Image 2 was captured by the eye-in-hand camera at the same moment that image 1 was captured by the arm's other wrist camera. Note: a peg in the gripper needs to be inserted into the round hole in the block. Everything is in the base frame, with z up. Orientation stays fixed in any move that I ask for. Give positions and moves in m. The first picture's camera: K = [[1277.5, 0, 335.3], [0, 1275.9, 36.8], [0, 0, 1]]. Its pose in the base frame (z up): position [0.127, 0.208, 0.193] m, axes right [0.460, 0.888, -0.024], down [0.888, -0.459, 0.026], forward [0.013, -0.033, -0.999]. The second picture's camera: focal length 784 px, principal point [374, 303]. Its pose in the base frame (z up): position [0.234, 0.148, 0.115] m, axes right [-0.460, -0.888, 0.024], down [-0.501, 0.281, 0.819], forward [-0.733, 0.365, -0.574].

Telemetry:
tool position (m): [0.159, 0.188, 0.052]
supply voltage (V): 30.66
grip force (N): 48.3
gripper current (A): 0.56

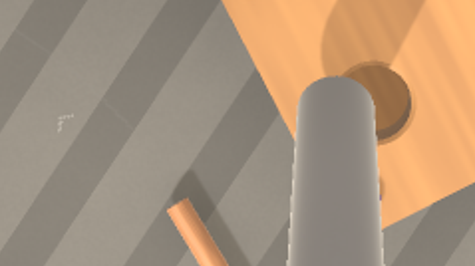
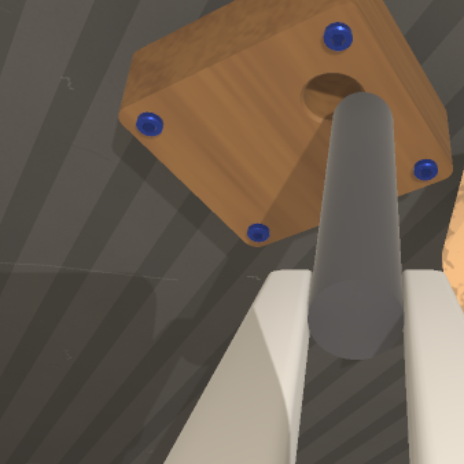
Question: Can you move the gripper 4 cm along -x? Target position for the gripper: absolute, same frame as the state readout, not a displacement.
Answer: [0.119, 0.188, 0.052]

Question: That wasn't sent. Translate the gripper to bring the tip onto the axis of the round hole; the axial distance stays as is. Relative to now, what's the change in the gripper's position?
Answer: [0.002, 0.006, 0.000]

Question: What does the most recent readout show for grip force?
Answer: 48.3 N
